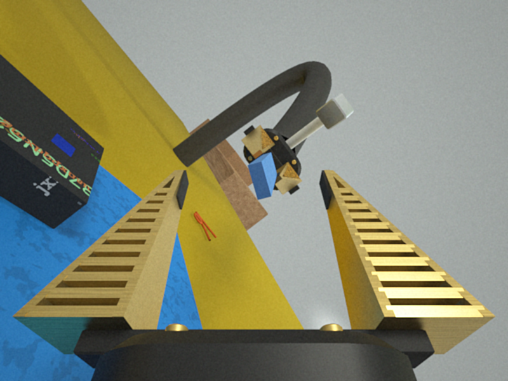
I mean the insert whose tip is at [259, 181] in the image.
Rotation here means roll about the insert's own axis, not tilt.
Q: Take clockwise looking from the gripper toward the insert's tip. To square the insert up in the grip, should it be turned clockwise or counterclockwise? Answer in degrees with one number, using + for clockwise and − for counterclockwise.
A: +21

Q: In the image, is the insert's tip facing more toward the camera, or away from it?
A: Toward

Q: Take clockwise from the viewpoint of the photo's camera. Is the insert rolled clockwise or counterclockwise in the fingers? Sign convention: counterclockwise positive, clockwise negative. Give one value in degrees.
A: -21

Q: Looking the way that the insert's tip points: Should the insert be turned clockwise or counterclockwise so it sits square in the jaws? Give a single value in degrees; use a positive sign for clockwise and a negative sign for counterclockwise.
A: +21

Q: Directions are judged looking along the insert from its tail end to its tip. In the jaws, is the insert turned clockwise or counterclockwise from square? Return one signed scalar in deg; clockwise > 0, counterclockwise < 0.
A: -21
